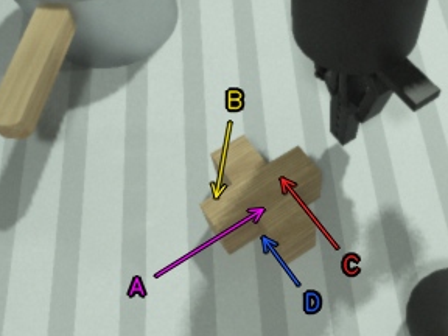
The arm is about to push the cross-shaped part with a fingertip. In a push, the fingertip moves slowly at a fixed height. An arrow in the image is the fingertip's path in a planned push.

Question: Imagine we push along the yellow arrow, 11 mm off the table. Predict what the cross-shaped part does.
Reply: It slides, and turns counterclockwise by about 25° (seen from above).

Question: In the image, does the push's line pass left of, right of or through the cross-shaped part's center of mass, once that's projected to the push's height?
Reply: Left of it

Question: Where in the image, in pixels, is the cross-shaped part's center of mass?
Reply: [263, 200]

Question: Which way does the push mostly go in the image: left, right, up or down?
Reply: down

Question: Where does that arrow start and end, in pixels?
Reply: From [230, 122] to [216, 197]
